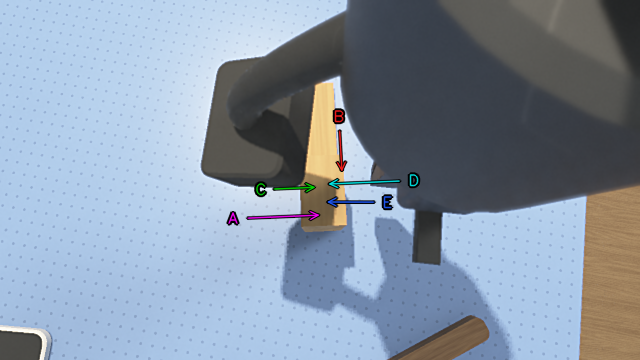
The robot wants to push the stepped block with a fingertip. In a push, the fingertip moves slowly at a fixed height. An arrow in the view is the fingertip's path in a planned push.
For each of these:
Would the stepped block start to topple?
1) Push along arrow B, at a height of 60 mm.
No
